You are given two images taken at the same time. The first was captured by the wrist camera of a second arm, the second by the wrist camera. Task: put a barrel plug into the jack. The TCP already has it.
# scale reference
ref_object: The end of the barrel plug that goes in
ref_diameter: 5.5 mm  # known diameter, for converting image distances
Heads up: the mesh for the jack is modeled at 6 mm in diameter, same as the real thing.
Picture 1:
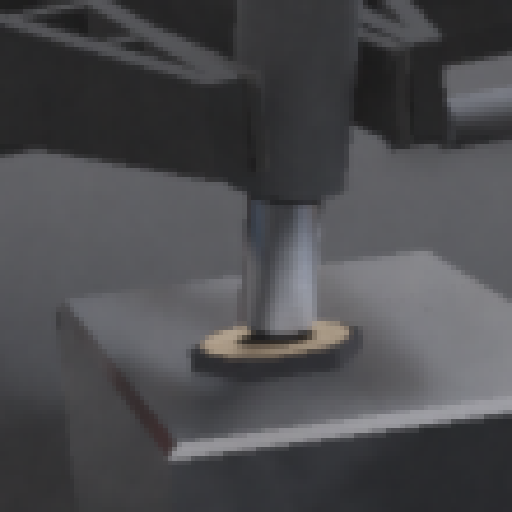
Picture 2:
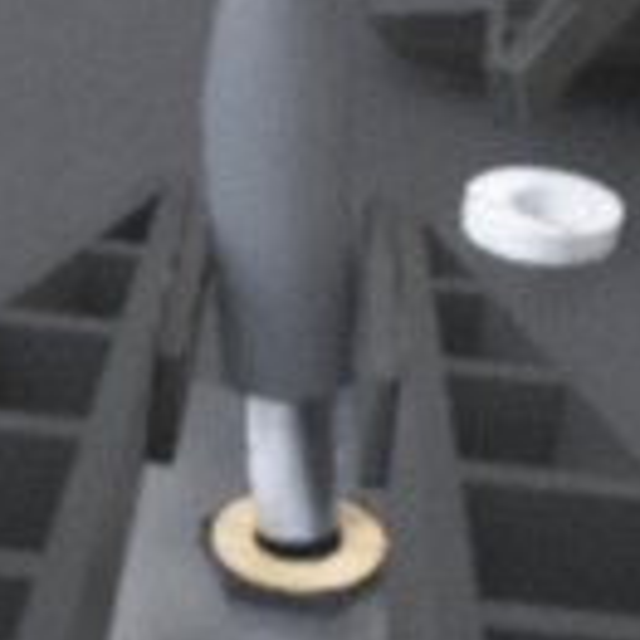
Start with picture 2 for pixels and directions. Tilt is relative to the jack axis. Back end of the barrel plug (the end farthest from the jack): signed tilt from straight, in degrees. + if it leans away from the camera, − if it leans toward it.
7.1°
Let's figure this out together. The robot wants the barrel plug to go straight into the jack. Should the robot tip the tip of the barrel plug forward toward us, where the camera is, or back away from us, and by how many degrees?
Back away from us, 7.1 degrees.
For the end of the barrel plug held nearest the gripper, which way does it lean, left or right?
left
